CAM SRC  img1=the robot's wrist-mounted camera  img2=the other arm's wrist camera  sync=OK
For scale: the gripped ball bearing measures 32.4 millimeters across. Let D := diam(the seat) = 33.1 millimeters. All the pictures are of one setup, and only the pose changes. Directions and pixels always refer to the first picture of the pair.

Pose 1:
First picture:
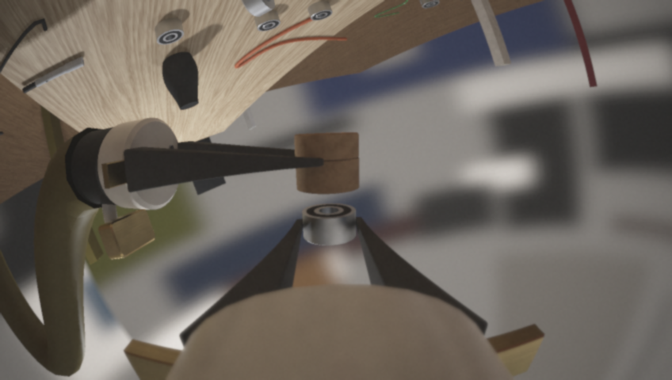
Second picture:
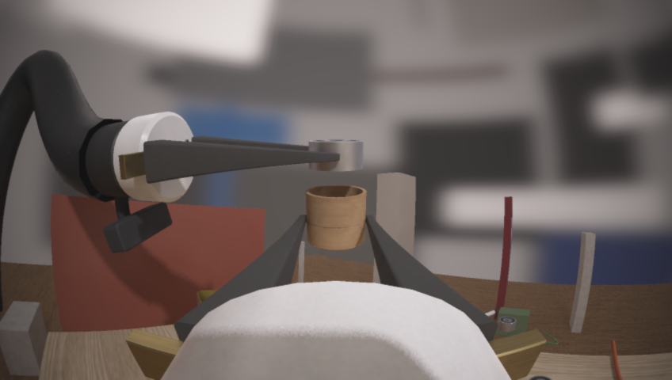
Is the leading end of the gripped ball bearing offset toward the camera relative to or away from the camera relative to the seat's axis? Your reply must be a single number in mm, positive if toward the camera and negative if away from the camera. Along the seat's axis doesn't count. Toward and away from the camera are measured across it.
0.0
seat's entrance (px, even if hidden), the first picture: (328, 187)

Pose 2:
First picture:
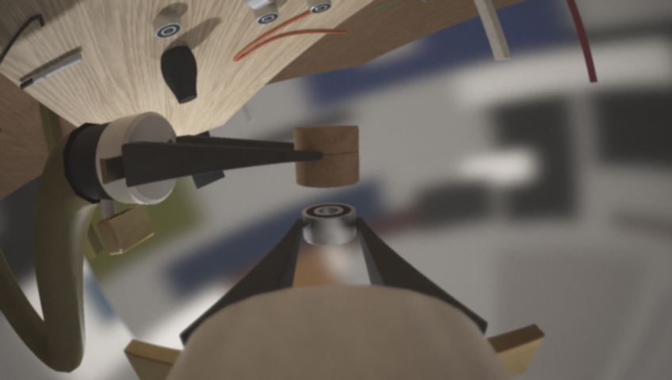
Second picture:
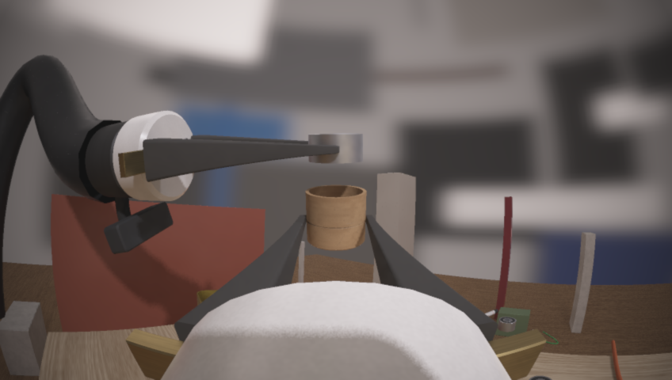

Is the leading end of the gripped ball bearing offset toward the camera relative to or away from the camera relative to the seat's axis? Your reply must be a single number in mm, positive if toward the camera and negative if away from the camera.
0.1
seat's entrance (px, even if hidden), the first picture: (327, 180)

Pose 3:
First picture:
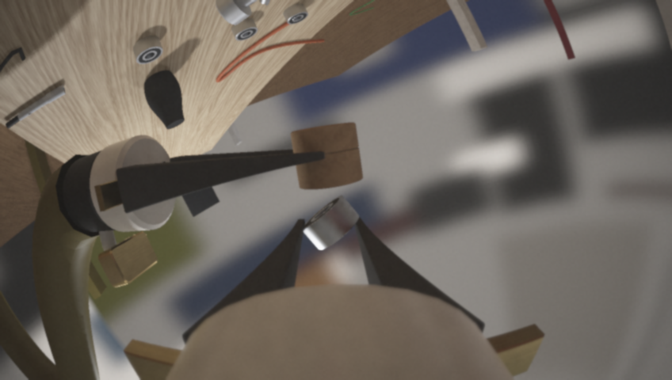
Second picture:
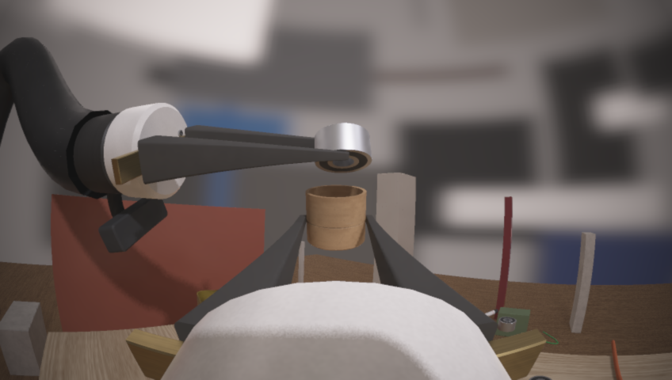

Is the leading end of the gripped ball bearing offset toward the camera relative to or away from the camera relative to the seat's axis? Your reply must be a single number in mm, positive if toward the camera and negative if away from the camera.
-5.1
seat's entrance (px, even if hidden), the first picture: (331, 181)

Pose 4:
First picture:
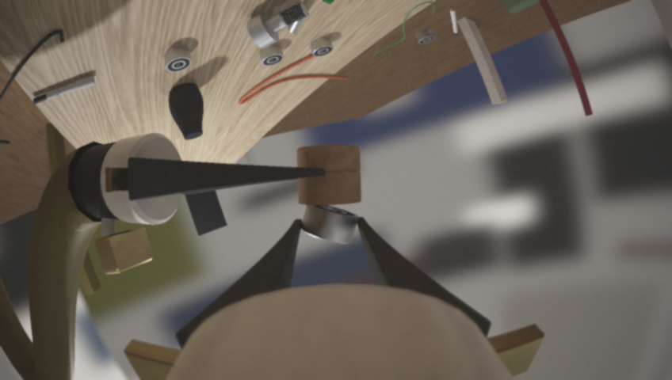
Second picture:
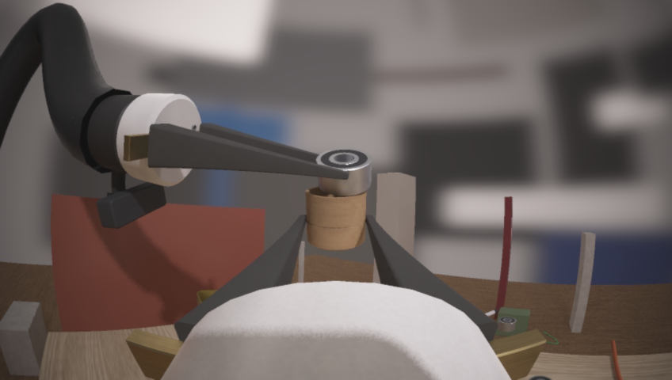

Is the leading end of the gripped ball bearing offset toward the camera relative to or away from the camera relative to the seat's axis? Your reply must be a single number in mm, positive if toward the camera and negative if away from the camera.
-5.0
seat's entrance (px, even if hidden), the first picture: (329, 201)

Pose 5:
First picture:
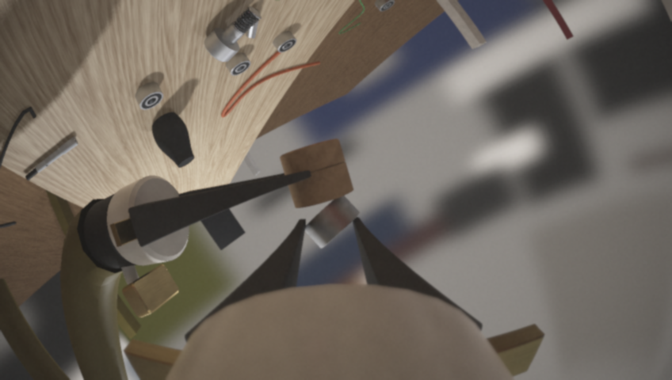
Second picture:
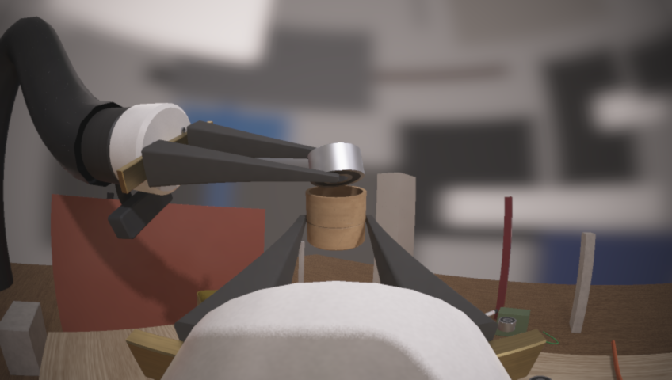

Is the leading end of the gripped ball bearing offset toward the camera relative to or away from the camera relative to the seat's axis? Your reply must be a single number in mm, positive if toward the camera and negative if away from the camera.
-1.6
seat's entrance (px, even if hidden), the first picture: (324, 197)
